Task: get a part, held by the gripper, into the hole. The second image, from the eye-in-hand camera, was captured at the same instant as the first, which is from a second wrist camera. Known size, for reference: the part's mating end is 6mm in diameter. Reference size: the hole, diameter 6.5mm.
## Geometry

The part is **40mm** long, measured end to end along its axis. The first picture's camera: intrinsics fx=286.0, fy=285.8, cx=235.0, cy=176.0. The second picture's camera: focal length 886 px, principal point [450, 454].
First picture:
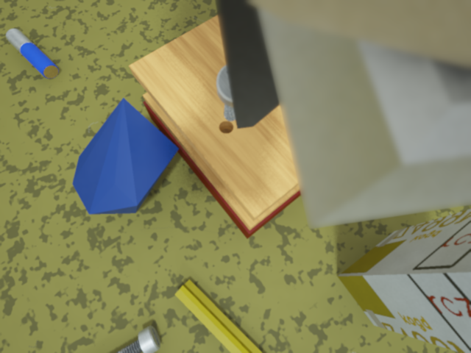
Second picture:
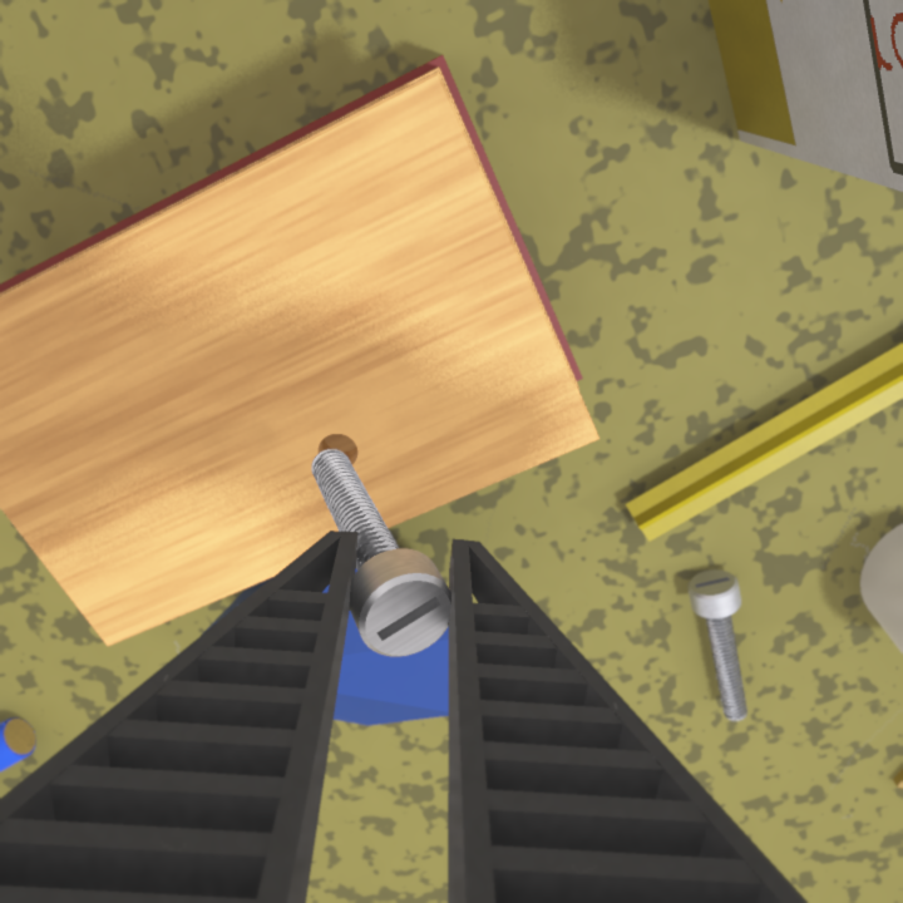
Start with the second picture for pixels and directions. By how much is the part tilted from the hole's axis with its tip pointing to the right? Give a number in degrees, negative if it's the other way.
-19

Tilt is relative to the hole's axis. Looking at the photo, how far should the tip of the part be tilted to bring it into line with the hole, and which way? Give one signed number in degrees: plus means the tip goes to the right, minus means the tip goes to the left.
19°

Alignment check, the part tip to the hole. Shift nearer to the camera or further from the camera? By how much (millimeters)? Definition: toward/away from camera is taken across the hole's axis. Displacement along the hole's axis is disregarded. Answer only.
further, 2.0 mm

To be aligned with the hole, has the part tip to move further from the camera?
yes
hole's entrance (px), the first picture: [226, 127]
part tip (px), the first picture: [230, 114]
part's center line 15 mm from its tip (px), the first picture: [232, 105]
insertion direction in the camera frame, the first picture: [-0.02, 0.34, 0.94]
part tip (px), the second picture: [330, 465]
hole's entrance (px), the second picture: [337, 451]
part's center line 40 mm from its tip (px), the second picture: [408, 618]
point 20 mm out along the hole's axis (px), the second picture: [322, 510]
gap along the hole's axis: 9.5 mm
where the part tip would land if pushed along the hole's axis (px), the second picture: [336, 440]
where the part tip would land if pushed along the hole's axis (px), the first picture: [230, 126]
